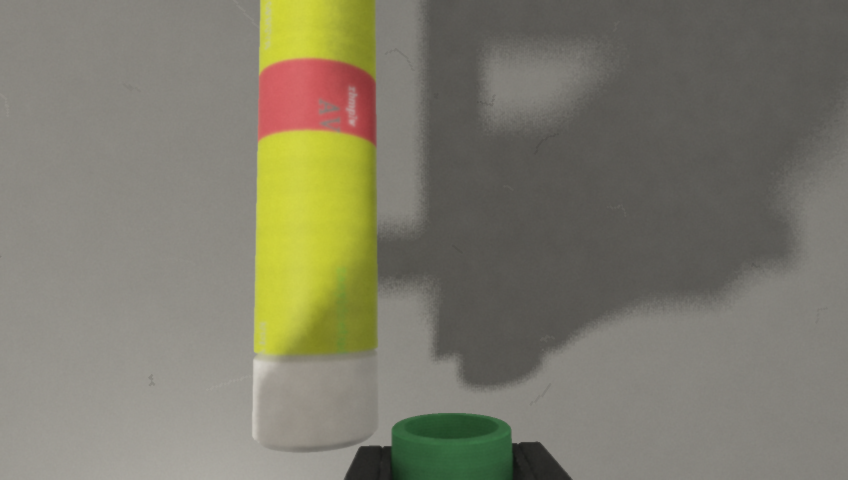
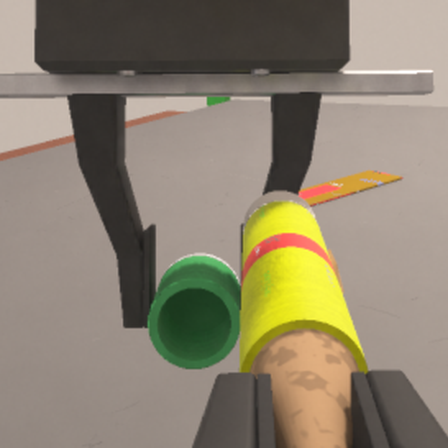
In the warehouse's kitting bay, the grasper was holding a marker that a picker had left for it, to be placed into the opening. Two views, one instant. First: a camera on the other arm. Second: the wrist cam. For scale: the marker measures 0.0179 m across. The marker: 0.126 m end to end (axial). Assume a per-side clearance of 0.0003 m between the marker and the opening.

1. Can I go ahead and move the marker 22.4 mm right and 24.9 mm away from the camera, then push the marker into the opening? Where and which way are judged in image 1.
Yes. It's already straight, so go ahead.
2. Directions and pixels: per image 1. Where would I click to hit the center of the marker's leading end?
(316, 435)
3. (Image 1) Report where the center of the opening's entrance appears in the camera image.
(450, 425)
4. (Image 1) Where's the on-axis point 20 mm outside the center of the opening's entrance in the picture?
(448, 322)
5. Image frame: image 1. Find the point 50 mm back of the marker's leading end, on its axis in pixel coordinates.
(318, 104)
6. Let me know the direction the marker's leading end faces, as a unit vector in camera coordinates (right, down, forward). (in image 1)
[0.02, 0.99, -0.11]
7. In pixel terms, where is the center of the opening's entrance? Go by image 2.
(194, 324)
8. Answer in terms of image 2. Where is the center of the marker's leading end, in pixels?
(279, 226)
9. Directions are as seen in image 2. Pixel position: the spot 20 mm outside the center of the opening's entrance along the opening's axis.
(188, 355)
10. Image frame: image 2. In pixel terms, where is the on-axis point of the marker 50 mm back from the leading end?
(289, 290)
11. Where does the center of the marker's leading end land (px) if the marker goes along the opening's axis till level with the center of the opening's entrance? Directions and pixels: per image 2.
(279, 221)
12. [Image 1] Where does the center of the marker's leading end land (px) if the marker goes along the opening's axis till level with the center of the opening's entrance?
(316, 473)
